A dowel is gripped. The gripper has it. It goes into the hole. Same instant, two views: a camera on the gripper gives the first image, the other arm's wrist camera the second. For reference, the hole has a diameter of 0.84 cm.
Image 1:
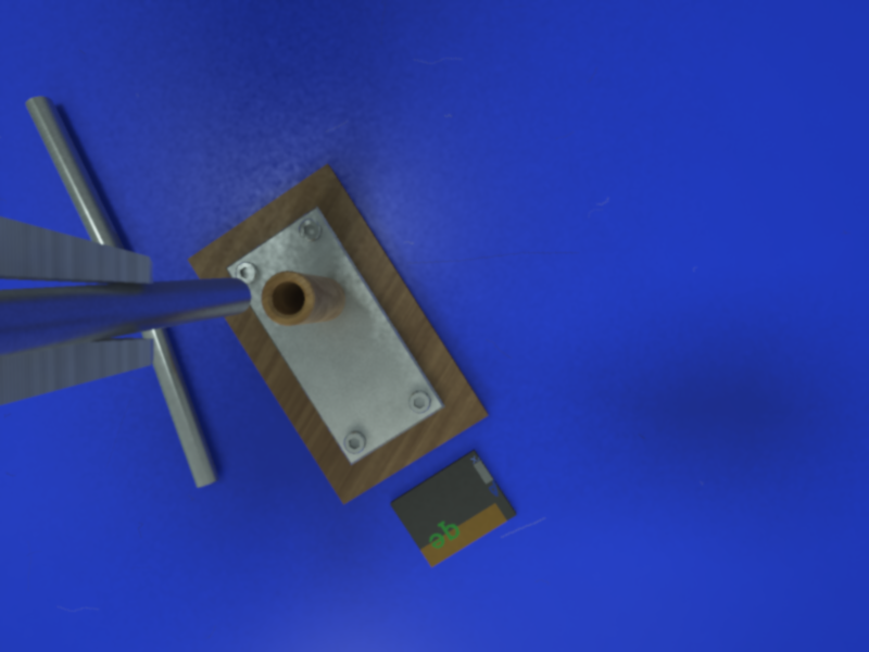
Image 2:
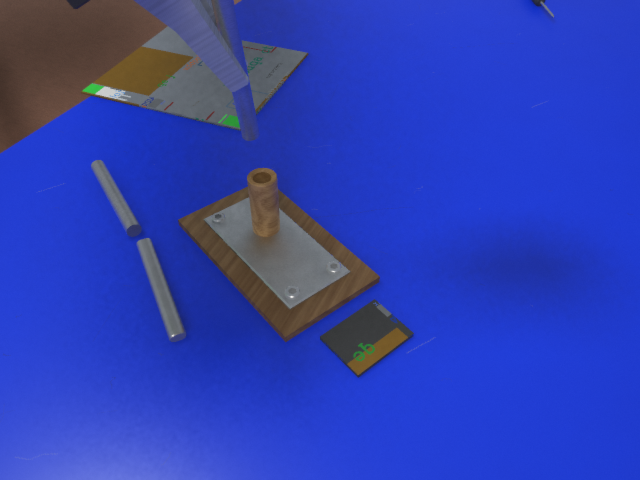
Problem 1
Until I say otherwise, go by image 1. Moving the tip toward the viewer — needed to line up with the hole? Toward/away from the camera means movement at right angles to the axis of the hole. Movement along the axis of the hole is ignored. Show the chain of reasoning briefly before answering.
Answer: Image 1: tip at (233, 296), hole at (287, 298)
Image 2: tip at (250, 135), hole at (262, 176)
Let g be the gap along the axis, d the offset away from image 1's camera, and s the offset downward in image 1
s ≈ -0.2 mm
In image 1 it looks 10.5 mm out along the axis: 0.34 g + 0.94 d = 10.5
In image 2 it looks 17.7 mm out along the axis: 0.78 g + 0.03 d - 0.62 s = 17.7
Solving: g = 22.4 mm, d = 3.1 mm
=> Yes

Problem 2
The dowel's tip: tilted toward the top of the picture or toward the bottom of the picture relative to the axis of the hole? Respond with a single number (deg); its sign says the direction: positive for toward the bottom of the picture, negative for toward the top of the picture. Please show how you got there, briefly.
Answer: Tip at (233, 296)
30 mm back along its center line: (126, 308)
If it were straight, that would be at (142, 293)
The difference has a component of 15.8 px toward the bottom of the picture
At about 6.78 px/mm, that's 15.8 / 6.78 = 2.3 mm
Its tail end leans asin(2.3 / 30) = 4° that way, so its tip points toward the top of the picture
=> -4

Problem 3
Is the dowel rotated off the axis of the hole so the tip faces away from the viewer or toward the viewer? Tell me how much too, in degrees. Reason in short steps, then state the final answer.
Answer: Tip at (233, 296)
30 mm back along its center line: (126, 308)
If it were straight, that would be at (142, 293)
The difference has a component of 16.3 px away from the viewer
At about 6.49 px/mm, that's 16.3 / 6.49 = 2.5 mm
Its tail end leans asin(2.5 / 30) = 5° that way, so its tip points toward the viewer
=> 5° toward
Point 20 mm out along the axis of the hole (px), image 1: (253, 297)
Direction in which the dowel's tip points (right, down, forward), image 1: [0.16, -0.12, 0.98]
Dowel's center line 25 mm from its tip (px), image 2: (240, 84)
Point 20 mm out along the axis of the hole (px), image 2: (258, 139)
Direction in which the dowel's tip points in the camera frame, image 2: [0.07, 0.64, 0.76]
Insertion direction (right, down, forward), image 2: [0.00, 0.71, 0.71]
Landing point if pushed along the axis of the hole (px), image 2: (254, 176)
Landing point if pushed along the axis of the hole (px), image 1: (274, 297)

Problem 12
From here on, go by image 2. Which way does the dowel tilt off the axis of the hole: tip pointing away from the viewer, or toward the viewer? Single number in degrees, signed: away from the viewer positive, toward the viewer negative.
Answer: 4

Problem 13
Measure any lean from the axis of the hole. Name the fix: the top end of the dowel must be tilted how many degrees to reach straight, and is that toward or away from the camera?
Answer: 4 degrees away from the camera
